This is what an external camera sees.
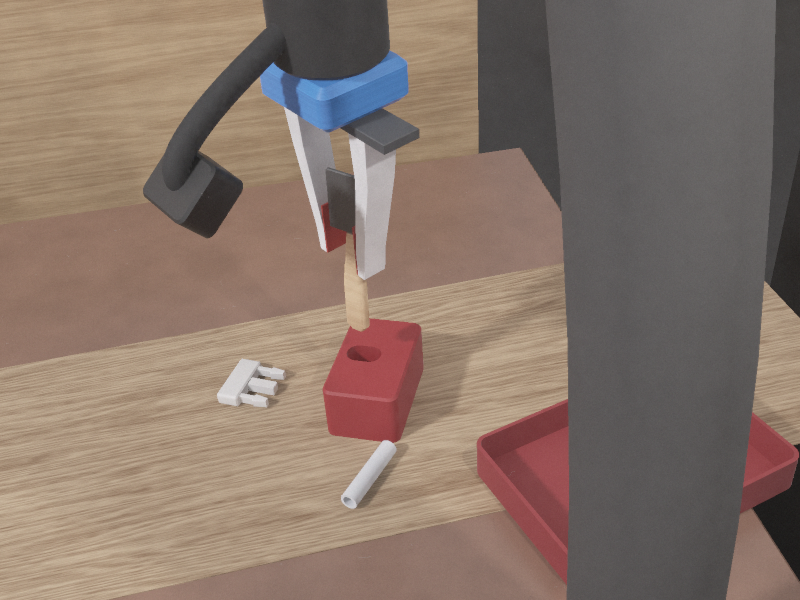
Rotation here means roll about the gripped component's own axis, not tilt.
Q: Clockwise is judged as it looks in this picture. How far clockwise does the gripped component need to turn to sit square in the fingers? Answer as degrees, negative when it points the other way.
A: +16.8

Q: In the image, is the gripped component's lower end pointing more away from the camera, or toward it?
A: away
